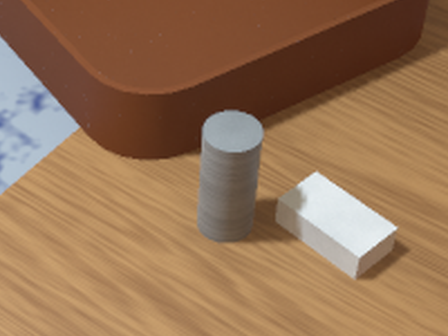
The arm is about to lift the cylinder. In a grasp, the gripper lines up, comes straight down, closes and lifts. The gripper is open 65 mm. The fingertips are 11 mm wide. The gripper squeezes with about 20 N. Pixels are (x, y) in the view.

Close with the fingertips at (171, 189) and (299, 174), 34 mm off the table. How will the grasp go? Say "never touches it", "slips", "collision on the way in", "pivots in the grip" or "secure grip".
secure grip
